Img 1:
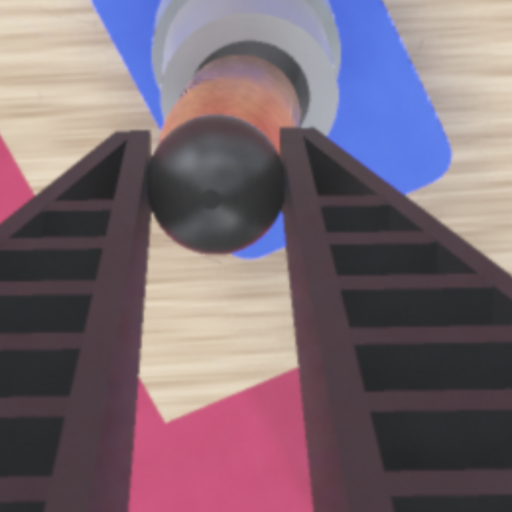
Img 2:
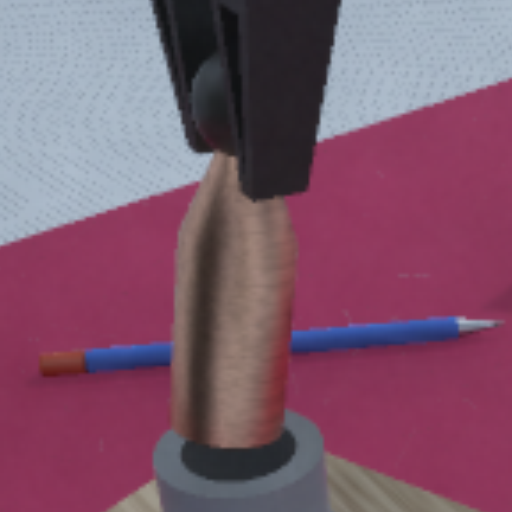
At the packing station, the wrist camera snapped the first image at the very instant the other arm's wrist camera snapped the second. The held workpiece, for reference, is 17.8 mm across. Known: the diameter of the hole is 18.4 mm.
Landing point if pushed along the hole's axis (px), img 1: [239, 104]
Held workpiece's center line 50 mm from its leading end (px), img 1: [216, 184]
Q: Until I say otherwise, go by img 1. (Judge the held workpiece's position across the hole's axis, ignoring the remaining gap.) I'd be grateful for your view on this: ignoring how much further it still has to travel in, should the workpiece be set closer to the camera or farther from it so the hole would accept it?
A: closer
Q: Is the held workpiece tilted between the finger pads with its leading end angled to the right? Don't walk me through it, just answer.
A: Yes
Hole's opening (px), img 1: [249, 97]
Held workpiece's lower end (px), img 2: [226, 427]
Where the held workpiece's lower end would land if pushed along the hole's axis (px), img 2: [228, 447]
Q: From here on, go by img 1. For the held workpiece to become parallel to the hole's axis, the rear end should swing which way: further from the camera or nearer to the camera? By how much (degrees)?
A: Further, 13°
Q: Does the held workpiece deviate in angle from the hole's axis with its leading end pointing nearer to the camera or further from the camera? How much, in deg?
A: Further, 13°
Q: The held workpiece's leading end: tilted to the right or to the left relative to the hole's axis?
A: Right
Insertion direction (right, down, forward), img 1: [0.01, -0.29, 0.96]
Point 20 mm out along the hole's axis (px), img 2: [223, 337]
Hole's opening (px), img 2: [238, 449]
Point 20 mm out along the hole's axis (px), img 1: [253, 151]
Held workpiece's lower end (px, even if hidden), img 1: [240, 113]
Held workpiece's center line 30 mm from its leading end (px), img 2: [238, 241]
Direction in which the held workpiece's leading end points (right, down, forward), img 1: [0.09, -0.07, 0.99]
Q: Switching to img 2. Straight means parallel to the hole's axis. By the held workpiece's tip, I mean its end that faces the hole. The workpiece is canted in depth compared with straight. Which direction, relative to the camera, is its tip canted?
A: Toward the camera
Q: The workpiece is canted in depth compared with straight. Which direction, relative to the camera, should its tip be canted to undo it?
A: Away from the camera
